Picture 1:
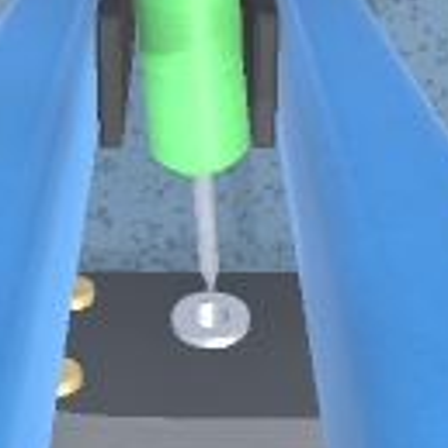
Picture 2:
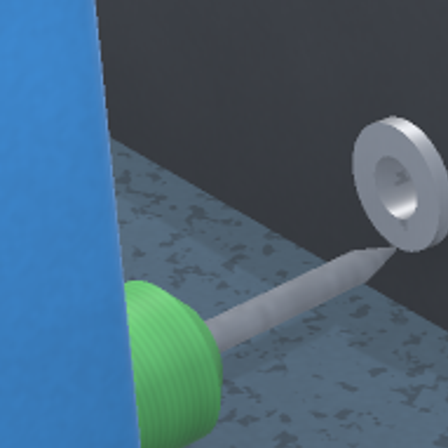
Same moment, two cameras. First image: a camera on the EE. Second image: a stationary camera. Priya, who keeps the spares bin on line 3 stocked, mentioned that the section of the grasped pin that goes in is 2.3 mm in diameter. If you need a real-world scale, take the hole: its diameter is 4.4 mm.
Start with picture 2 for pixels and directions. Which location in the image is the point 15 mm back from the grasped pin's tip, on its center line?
[231, 327]

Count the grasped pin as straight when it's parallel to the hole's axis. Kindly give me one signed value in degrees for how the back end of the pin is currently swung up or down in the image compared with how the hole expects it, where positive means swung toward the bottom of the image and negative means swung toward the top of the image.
+3°

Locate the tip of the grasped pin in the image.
[394, 248]

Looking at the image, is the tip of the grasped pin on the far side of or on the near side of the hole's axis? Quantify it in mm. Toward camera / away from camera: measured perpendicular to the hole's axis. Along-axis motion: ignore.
far side, 3 mm

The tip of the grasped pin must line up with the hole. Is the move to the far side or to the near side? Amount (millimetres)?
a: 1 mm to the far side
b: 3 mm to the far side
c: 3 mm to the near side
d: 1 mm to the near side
c

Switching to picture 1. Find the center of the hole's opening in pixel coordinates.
[210, 315]

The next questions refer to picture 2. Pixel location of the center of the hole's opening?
[395, 187]

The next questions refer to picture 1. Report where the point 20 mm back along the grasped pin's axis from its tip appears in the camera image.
[200, 151]

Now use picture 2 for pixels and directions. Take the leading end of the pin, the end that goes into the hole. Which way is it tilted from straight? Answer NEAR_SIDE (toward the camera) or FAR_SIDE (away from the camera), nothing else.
FAR_SIDE

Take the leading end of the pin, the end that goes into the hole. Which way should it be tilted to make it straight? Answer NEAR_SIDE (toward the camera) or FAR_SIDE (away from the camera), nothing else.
NEAR_SIDE

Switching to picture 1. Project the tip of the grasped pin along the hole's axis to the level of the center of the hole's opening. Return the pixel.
[211, 291]

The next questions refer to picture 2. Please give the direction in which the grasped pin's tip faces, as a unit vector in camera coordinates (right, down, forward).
[0.65, -0.43, 0.62]

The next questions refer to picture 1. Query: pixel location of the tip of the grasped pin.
[211, 290]

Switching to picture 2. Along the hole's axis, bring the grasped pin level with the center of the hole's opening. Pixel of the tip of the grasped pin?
[396, 248]

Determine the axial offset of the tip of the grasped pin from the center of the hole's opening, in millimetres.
0 mm

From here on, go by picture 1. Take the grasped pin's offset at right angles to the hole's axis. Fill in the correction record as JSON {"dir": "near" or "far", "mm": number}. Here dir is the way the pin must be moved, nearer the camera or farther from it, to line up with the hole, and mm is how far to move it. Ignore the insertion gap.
{"dir": "near", "mm": 5}

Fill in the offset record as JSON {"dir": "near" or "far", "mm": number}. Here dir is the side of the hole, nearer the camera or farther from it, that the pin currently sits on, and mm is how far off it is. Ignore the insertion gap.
{"dir": "far", "mm": 5}
